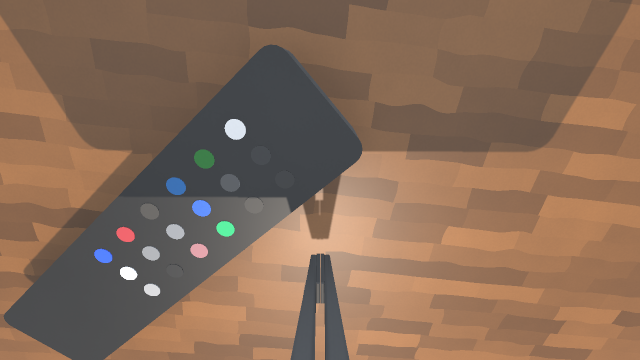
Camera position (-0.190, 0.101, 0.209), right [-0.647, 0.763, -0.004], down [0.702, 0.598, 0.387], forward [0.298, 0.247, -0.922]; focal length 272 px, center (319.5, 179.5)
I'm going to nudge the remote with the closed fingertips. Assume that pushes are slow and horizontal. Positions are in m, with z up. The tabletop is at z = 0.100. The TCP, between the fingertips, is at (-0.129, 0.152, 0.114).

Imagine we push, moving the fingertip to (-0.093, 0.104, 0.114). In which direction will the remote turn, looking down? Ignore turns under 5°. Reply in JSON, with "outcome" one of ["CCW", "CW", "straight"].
{"outcome": "straight"}

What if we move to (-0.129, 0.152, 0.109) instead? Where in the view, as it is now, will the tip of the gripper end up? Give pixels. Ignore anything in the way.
(320, 256)

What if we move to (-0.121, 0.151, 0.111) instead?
(307, 268)
